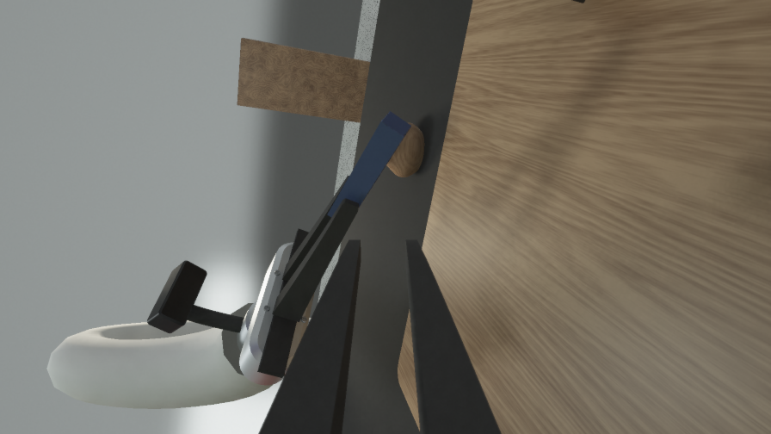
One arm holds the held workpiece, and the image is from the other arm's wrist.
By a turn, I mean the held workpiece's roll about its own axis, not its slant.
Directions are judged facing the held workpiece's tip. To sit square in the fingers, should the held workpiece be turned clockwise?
No
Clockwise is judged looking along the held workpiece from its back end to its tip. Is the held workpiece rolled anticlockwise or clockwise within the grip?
Anticlockwise
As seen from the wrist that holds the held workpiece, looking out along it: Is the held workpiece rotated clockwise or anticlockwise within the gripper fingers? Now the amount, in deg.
18.7 degrees anticlockwise
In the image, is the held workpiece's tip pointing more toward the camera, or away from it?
Toward
